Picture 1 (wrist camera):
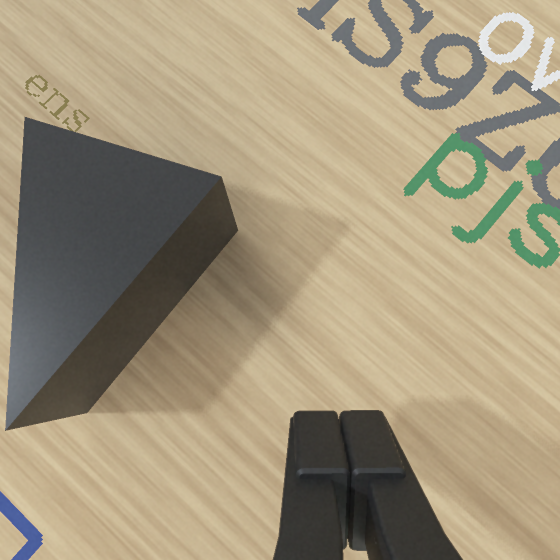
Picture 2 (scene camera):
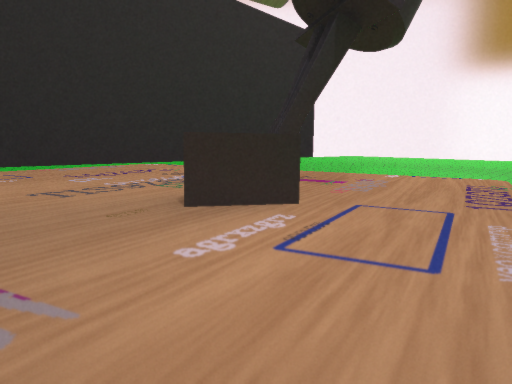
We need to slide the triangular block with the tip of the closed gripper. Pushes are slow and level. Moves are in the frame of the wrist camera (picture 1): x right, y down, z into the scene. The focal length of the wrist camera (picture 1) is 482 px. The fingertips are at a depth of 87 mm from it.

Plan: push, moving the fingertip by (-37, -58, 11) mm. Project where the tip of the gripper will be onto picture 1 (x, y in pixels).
(147, 144)

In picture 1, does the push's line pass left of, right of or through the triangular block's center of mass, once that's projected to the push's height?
Right of it

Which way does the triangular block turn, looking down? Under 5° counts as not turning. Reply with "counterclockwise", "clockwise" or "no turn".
counterclockwise
